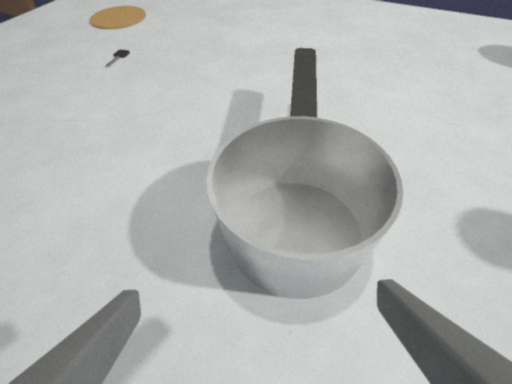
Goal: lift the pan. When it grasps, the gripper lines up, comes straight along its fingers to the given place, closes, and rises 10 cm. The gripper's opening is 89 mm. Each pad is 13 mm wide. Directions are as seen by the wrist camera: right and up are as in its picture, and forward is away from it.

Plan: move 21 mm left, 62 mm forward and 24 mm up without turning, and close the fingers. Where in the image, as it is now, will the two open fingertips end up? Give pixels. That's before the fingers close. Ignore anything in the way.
[143, 223] and [299, 217]

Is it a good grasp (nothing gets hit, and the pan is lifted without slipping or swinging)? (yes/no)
no

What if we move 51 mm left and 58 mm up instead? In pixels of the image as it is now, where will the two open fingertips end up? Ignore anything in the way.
[4, 147] and [241, 138]

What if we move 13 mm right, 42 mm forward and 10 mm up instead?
[195, 253] and [370, 246]

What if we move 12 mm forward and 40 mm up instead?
[150, 197] and [365, 188]

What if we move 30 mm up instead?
[140, 223] and [376, 214]

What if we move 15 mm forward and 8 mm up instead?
[152, 271] and [363, 262]

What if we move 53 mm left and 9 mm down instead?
[0, 327] and [236, 317]
